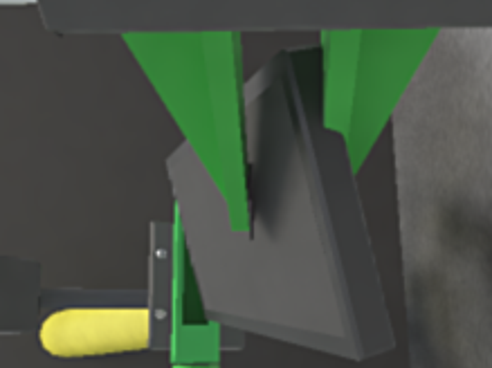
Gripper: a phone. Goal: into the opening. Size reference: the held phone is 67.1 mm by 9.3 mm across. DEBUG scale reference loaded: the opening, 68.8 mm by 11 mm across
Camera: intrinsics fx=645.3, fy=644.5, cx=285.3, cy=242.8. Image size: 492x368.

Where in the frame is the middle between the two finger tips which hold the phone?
(283, 221)
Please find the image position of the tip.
(196, 237)
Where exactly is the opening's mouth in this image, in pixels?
(196, 243)
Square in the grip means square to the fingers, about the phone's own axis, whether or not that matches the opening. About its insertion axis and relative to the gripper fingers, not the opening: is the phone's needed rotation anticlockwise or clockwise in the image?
clockwise
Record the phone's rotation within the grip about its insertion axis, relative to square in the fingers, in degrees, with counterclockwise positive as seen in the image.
+14.1°
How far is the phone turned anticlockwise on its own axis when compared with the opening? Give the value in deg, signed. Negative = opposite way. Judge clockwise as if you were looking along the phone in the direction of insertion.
16.2
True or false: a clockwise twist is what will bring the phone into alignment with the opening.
True
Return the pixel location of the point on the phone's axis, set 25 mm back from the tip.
(211, 234)
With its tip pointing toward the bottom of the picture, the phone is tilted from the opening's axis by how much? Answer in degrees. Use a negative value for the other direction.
-7.1
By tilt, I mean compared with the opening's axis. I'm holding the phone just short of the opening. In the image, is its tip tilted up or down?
Up
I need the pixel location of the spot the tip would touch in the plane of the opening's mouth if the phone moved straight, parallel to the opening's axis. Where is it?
(196, 241)
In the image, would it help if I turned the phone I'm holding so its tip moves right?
Yes
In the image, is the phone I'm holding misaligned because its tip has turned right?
No
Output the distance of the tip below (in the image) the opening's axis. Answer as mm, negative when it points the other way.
-1
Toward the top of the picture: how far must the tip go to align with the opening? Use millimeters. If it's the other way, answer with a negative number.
-1
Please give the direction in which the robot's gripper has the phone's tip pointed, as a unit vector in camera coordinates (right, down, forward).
[-0.35, 0.05, 0.94]
